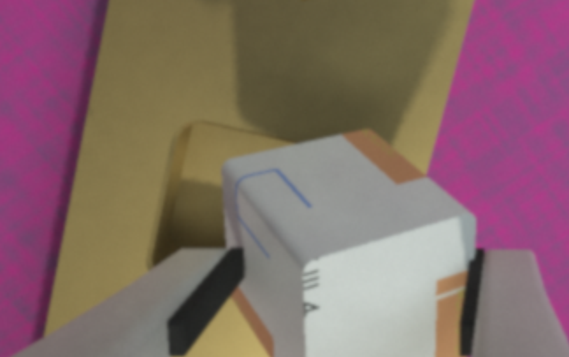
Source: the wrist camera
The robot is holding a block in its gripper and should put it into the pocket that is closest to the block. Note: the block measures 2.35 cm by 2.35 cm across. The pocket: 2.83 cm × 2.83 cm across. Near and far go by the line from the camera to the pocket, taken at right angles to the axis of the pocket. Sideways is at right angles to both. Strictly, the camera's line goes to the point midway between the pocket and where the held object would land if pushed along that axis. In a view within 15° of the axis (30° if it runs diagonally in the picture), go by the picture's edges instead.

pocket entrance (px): (250, 218)
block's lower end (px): (304, 213)
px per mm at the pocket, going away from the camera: 5.7
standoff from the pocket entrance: 14 mm
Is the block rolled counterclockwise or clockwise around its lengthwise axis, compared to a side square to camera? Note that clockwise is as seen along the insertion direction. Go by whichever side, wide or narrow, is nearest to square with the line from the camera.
clockwise
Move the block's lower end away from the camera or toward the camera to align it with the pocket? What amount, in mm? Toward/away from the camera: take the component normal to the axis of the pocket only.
away, 10 mm
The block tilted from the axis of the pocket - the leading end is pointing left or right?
left
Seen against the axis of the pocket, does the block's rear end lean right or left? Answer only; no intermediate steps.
right
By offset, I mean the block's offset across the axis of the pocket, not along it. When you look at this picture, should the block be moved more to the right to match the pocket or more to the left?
left
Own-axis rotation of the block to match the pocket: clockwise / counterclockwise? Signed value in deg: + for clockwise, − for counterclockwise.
+16
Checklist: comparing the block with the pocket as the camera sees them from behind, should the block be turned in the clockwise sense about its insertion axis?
Yes
